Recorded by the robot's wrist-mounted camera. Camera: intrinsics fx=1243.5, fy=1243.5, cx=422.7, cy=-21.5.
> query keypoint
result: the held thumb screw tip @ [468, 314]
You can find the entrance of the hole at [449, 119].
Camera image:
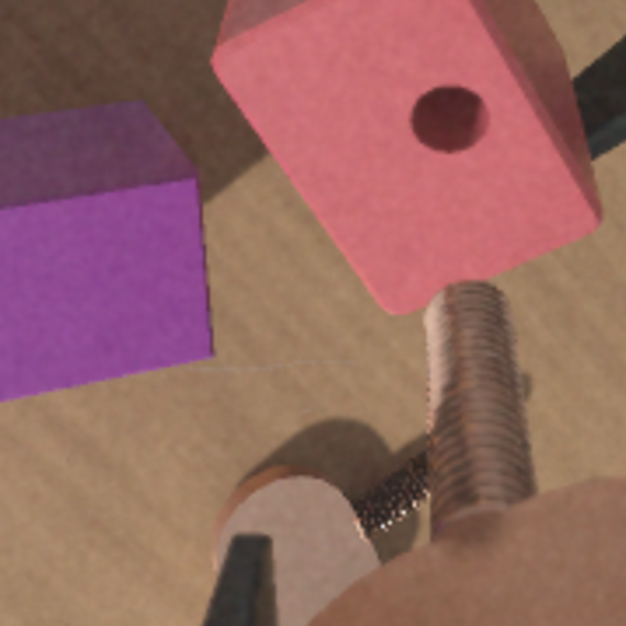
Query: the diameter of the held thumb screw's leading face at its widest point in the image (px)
86 px
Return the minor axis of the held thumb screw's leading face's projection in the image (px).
73 px
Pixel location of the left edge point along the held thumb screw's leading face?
[425, 317]
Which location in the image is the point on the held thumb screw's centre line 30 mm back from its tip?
[490, 584]
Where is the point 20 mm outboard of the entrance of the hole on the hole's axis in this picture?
[457, 232]
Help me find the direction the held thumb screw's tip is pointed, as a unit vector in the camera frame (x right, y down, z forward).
[-0.01, -0.34, 0.94]
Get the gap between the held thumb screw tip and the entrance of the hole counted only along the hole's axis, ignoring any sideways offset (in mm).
28.6 mm
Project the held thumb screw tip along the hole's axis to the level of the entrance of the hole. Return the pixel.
[455, 139]
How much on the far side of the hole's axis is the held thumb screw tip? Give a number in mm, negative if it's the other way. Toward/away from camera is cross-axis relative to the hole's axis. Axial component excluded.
2.6
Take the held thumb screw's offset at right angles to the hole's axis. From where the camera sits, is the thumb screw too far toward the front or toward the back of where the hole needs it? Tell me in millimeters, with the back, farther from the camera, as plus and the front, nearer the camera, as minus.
+2.6 mm
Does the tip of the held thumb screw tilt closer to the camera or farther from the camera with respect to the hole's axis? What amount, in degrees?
Farther, 6 degrees
